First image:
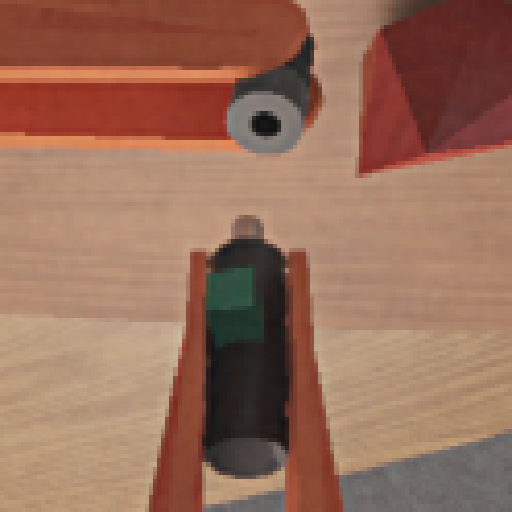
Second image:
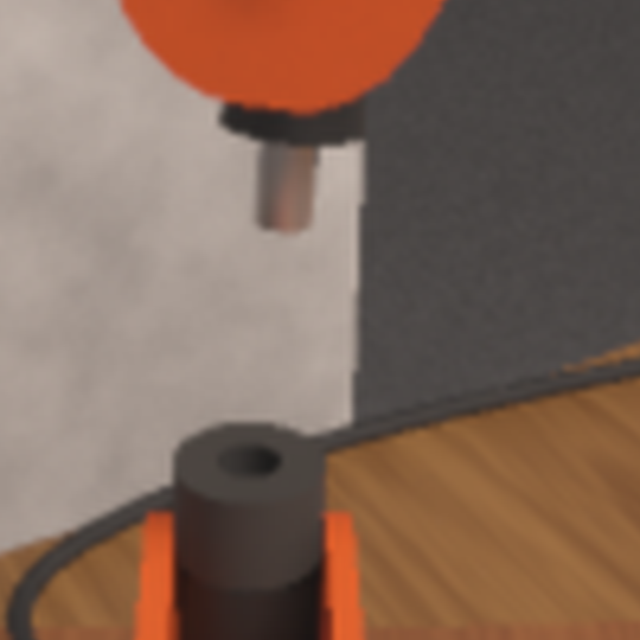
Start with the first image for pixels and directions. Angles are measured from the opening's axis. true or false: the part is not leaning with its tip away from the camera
true
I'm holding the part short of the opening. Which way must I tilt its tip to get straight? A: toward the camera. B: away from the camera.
B
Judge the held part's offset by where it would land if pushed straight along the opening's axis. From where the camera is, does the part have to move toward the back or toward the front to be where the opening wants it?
front
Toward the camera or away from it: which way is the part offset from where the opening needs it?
Away
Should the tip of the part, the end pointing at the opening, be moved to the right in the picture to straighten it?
Yes
